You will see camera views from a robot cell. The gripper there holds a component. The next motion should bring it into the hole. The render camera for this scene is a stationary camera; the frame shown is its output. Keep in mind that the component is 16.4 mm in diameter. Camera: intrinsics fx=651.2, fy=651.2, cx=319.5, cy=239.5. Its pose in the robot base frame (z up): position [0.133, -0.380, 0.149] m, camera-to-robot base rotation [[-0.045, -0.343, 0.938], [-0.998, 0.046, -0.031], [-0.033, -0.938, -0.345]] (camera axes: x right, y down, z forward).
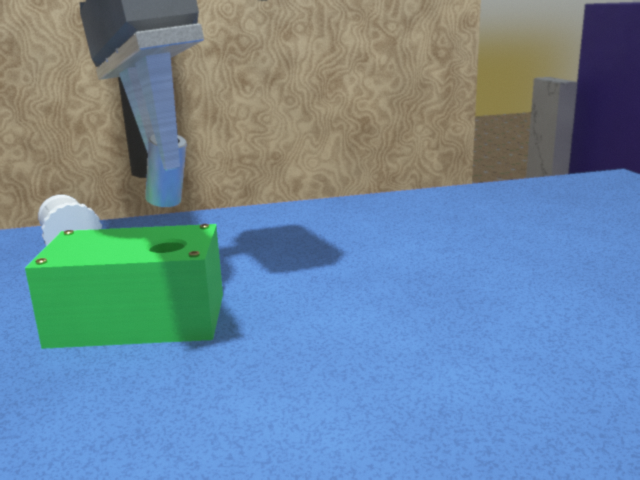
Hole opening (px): [166, 245]
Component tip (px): [163, 198]
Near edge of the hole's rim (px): [167, 251]
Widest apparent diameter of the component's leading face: 36 px
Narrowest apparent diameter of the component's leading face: 17 px
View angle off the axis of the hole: 70.4°
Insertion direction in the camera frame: [0.03, 0.94, 0.34]
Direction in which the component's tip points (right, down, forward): [-0.19, 0.85, 0.50]
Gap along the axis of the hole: 23.0 mm
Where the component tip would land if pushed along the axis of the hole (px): [168, 244]
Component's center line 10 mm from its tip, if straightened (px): [160, 177]
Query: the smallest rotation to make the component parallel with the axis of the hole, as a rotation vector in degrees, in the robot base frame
[-12, 11, 0]
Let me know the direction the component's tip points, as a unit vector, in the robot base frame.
[0.19, 0.21, -0.96]
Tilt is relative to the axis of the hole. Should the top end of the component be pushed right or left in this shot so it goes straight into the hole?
Left.
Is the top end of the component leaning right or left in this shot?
Right.
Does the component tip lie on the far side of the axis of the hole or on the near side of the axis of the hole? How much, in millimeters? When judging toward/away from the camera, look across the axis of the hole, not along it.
Far side, 1.4 mm
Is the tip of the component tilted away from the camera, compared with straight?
Yes
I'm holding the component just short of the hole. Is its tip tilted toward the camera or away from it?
Away from the camera.
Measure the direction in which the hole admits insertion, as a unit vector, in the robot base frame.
[0.00, 0.00, -1.00]
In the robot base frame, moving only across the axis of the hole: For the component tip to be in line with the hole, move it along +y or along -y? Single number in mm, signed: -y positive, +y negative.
-0.8
